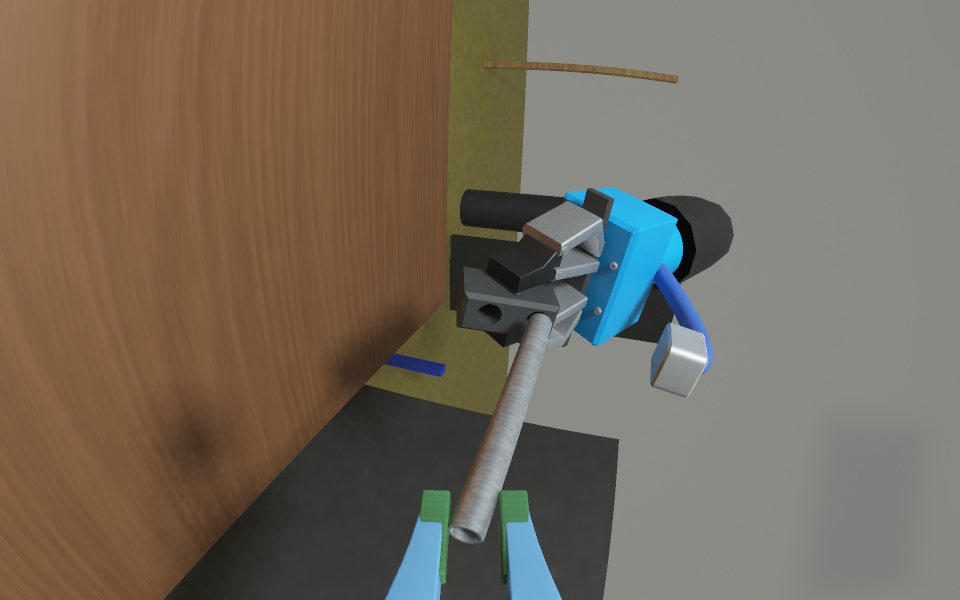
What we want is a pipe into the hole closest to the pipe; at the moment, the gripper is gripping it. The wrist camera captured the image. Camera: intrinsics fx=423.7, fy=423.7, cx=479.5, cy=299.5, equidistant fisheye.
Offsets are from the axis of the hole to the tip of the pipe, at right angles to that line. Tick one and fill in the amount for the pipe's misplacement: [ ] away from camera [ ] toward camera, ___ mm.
Toward camera, 5.4 mm
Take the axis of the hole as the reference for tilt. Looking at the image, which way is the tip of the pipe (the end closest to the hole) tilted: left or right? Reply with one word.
right
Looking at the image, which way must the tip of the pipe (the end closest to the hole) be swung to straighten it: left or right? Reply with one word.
left
